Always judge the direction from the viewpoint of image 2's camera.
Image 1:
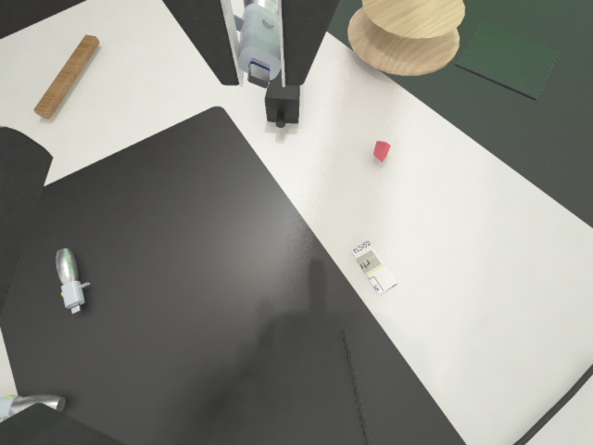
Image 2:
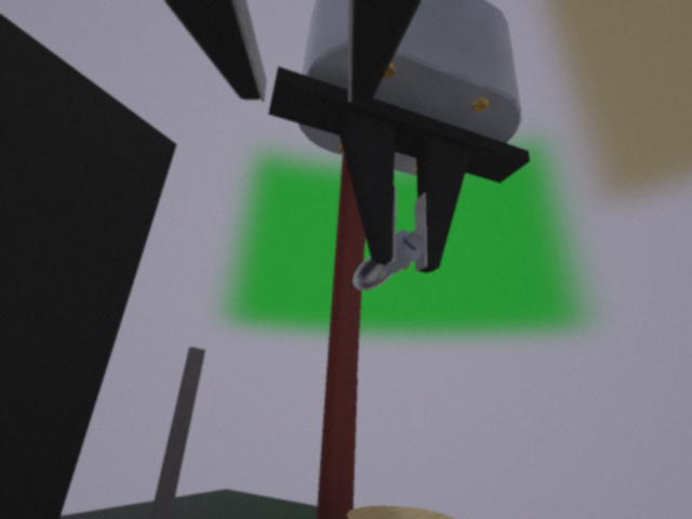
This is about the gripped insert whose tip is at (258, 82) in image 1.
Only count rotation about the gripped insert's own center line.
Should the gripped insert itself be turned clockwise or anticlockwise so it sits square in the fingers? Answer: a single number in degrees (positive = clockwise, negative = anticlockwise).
-29

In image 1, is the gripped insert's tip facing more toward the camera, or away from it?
toward

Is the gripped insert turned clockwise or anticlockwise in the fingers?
clockwise
